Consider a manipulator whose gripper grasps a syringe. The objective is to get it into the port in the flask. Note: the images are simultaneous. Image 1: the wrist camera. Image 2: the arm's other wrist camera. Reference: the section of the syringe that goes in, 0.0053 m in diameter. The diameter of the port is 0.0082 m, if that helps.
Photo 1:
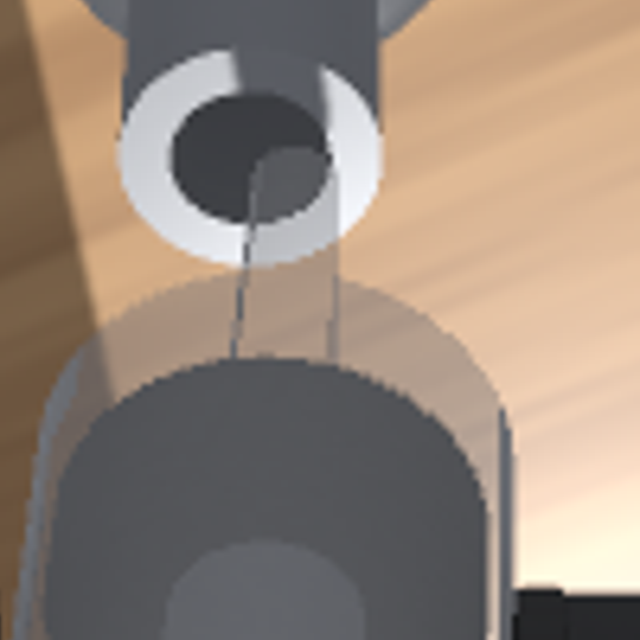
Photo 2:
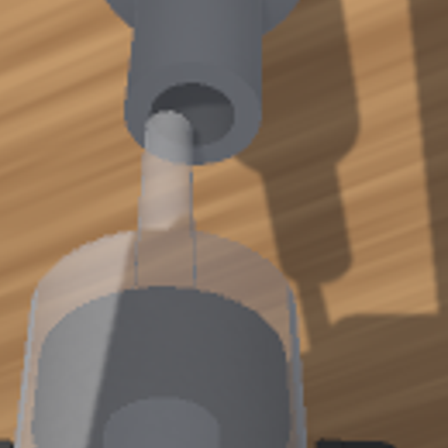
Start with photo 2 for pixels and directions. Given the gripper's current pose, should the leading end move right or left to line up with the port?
Right

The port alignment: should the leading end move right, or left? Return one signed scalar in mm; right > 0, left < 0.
2.3

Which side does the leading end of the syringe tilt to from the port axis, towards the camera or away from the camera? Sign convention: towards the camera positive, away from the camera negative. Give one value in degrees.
1

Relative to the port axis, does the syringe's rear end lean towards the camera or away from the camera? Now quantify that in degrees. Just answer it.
1 degree away

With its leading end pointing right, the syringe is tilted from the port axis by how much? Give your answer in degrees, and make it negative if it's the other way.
-2

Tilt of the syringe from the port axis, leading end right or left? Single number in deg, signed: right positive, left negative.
-2

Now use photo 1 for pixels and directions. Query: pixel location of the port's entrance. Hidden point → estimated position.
(250, 159)

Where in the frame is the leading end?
(295, 181)

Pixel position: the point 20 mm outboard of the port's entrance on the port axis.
(246, 407)

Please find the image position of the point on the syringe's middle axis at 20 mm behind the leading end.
(278, 426)

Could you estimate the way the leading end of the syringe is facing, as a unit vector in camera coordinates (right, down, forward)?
[0.05, -0.67, 0.74]

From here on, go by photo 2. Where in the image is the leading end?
(168, 127)

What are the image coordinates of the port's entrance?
(192, 115)

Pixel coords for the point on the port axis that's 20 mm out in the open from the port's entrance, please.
(183, 271)

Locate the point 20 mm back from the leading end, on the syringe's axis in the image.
(164, 290)

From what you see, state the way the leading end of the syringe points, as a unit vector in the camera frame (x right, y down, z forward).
[-0.05, -0.63, 0.77]

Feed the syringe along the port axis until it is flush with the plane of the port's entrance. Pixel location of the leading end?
(169, 114)

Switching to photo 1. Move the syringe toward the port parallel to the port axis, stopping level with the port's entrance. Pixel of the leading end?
(295, 160)

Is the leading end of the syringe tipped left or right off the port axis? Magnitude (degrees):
2 degrees right

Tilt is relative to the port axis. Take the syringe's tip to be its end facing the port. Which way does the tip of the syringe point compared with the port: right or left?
Right
